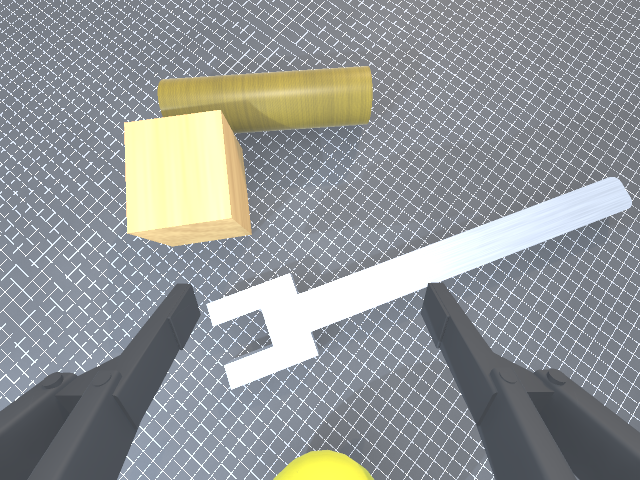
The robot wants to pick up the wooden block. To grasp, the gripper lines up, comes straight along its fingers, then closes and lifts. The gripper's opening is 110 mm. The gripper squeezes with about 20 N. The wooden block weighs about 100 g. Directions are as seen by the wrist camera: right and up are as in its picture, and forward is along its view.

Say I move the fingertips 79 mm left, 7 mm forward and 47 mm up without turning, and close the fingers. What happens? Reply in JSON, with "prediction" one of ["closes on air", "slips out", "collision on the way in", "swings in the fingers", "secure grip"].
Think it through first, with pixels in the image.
Open fingertips: (47, 204) and (264, 203)
Their height above the table: 58 mm
Way in: clear.
Between the pads: nothing. They close 7 mm short of it.
Answer: {"prediction": "closes on air"}
